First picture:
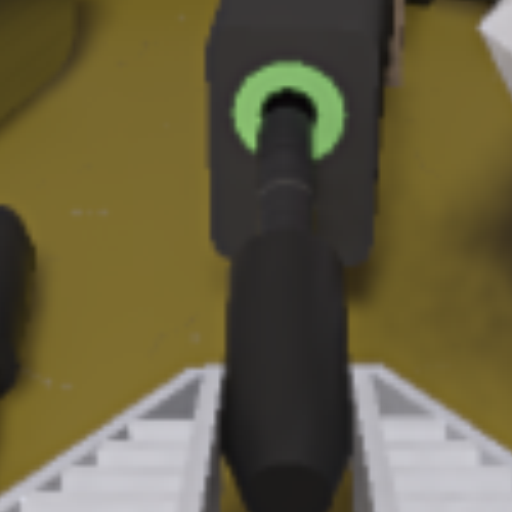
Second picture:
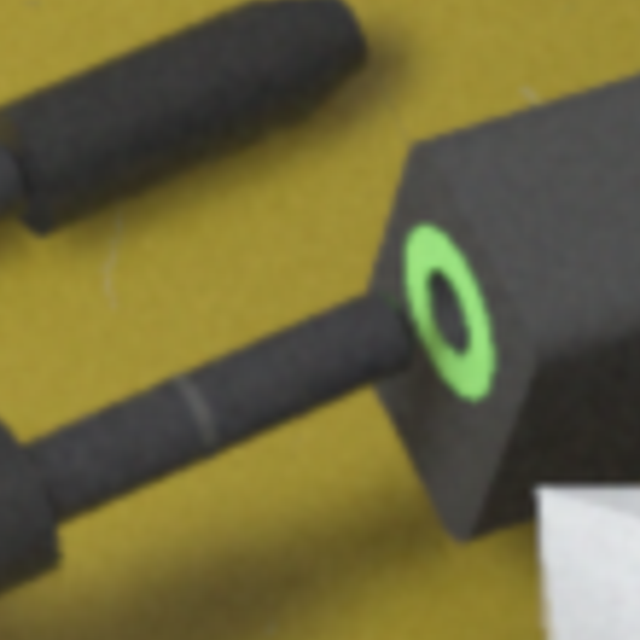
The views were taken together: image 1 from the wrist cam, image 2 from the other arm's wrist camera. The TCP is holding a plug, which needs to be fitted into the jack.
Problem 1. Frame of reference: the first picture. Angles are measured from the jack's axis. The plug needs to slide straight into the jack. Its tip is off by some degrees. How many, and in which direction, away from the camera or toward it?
2 degrees, toward the camera.
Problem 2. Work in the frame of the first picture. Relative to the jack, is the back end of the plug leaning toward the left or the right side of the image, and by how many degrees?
Toward the right side, 5 degrees
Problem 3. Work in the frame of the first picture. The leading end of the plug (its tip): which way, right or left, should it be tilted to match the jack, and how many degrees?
Right, 5°
